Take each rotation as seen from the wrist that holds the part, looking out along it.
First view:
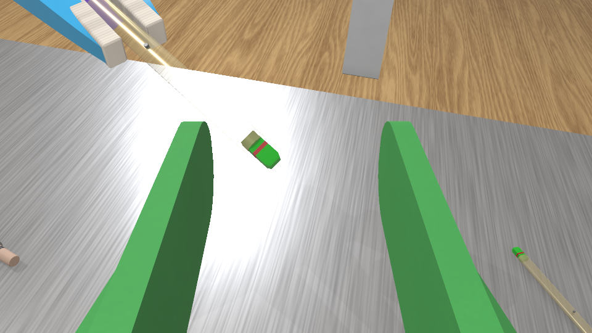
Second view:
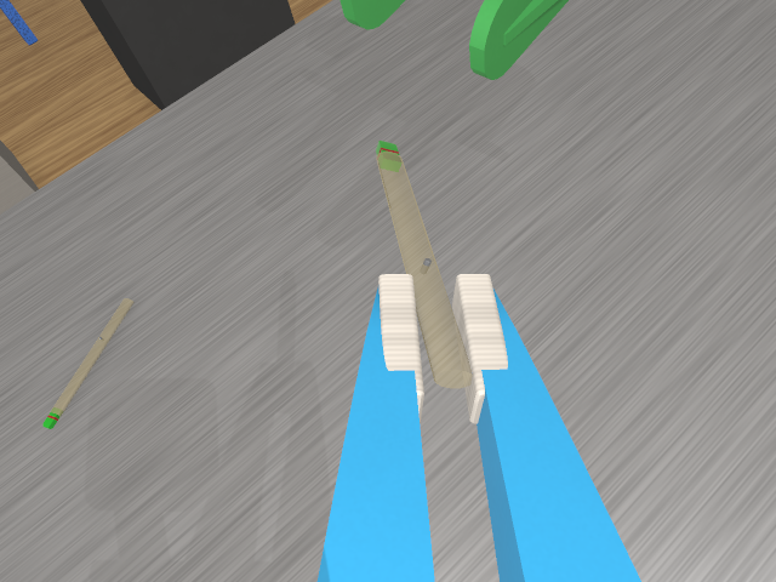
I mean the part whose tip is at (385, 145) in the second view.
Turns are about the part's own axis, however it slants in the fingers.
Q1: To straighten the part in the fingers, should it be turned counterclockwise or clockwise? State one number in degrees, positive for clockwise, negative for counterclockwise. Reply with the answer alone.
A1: -16.8
